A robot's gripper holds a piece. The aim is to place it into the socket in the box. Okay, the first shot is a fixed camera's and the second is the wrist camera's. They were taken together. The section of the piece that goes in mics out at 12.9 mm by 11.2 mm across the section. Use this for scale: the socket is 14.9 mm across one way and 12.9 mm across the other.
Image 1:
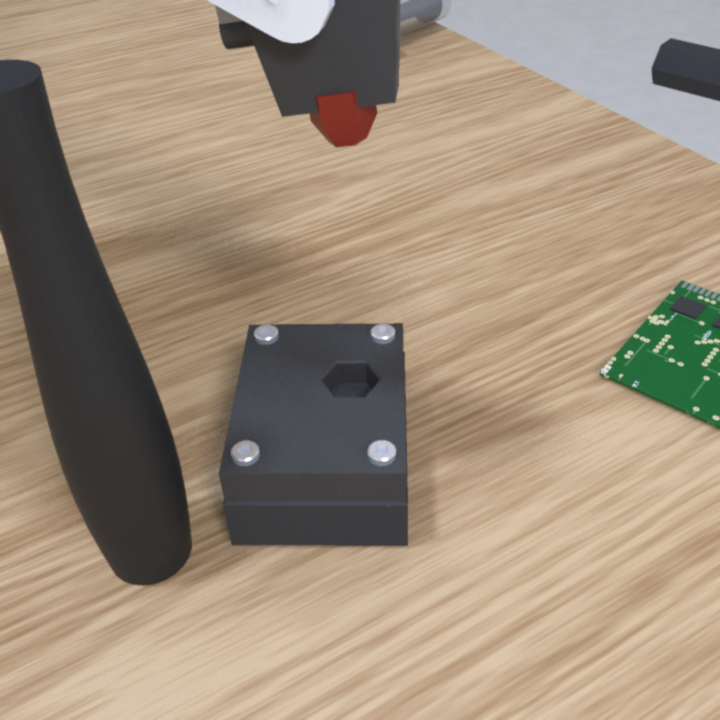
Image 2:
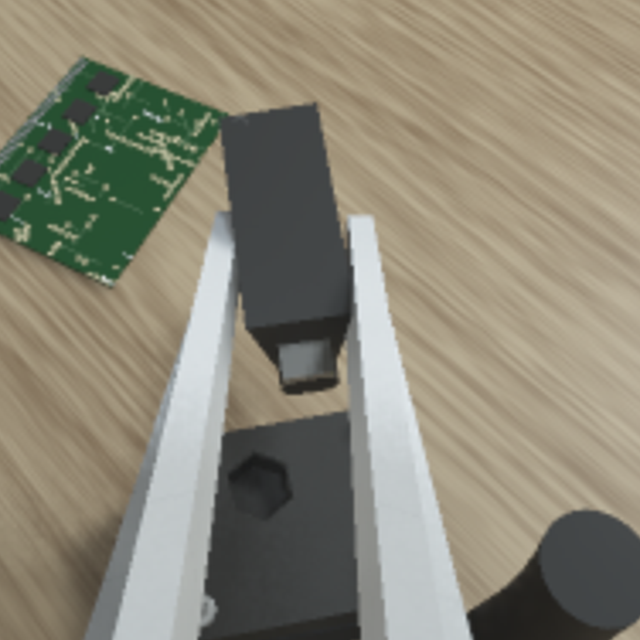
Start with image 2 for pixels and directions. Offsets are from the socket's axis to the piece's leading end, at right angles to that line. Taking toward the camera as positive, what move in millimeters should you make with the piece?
4.1 mm

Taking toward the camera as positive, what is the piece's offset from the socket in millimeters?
-4.1 mm

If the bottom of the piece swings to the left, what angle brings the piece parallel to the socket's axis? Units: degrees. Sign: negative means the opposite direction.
4

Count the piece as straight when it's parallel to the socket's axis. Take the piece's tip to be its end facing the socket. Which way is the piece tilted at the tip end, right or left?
Right

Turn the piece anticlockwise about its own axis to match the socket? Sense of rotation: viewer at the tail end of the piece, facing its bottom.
yes

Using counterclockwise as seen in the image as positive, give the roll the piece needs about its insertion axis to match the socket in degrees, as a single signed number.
4

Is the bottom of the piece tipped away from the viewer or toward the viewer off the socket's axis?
away
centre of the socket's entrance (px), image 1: (350, 378)
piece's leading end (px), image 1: (347, 140)
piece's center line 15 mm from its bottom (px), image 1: (334, 60)
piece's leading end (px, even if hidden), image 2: (299, 319)
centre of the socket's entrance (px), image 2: (259, 485)
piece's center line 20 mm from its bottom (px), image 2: (292, 274)
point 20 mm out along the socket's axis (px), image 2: (258, 451)
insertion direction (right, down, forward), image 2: [0.03, 0.63, 0.77]
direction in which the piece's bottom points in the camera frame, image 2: [0.11, 0.51, 0.85]
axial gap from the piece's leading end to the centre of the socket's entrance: 0.0692 m
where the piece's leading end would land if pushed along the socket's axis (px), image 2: (292, 468)
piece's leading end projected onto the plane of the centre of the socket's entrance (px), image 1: (359, 400)

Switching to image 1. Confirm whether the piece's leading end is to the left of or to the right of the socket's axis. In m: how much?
0.0020 m right

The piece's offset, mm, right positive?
2.0 mm
